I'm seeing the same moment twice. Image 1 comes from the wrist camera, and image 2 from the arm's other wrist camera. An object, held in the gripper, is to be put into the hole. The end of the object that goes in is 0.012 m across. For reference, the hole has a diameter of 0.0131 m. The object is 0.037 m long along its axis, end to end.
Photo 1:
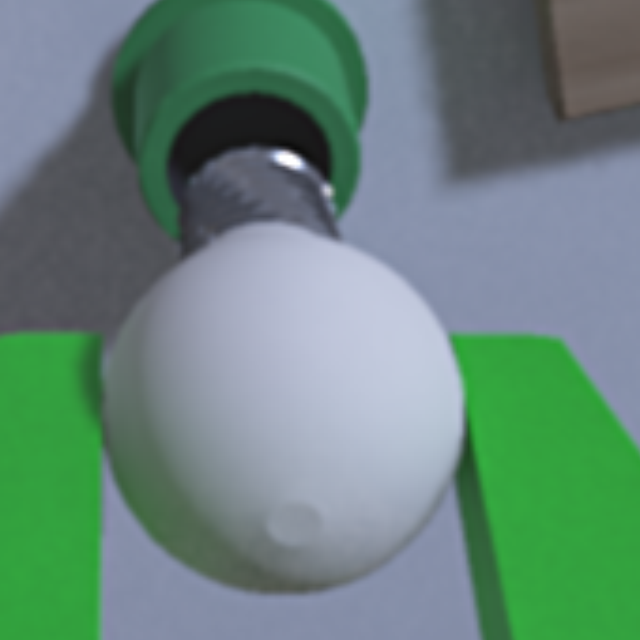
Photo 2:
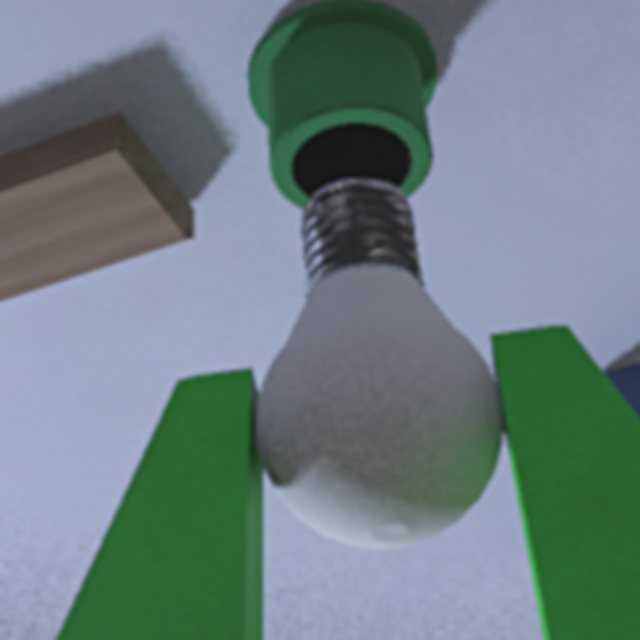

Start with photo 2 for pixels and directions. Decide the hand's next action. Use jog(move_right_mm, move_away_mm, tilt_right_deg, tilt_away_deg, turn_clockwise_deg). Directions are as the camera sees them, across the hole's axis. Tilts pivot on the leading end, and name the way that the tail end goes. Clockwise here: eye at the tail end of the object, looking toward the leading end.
jog(0.0, 0.3, 0, 0, 0)
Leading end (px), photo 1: [255, 216]
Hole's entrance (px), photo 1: [249, 167]
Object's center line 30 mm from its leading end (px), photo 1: [285, 451]
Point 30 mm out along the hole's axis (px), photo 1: [277, 379]
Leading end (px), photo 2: [356, 214]
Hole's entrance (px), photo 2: [351, 166]
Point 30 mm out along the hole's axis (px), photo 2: [376, 397]
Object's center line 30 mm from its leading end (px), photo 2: [382, 462]
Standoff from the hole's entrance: 7.3 mm
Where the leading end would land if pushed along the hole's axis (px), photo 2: [350, 164]
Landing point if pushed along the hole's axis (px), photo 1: [249, 171]
